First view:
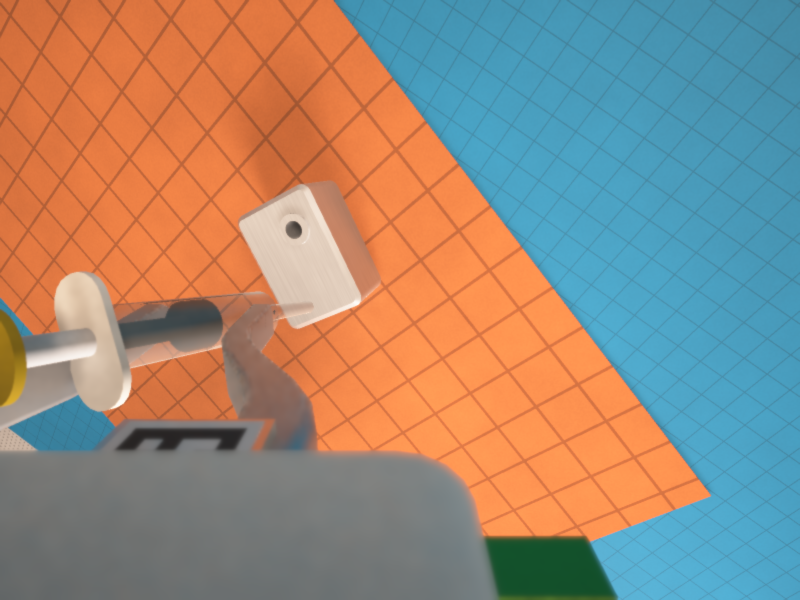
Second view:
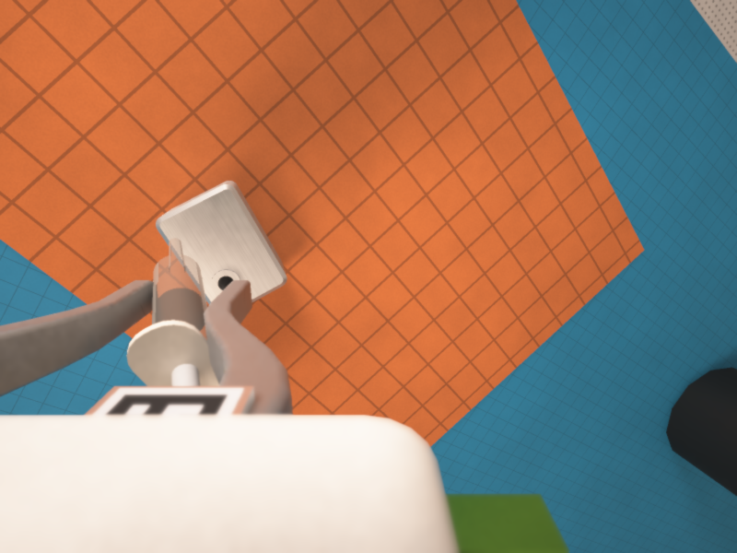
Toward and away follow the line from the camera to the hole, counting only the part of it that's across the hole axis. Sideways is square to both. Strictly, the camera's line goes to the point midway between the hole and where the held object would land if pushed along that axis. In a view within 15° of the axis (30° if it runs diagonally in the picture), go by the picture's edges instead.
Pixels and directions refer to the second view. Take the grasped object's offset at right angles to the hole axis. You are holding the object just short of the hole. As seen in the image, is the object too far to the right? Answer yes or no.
No
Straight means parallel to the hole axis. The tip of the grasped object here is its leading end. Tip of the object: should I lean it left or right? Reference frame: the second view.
Right.
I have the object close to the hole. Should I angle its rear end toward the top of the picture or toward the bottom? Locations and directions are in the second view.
Top
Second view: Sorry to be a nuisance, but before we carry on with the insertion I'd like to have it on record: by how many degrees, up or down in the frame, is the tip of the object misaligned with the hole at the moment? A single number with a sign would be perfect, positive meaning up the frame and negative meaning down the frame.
+12°
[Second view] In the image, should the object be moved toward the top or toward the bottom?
Bottom
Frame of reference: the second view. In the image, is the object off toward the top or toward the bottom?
Top
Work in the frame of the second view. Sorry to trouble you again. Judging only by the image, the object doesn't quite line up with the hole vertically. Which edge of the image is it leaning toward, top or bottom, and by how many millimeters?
Top, 21 mm
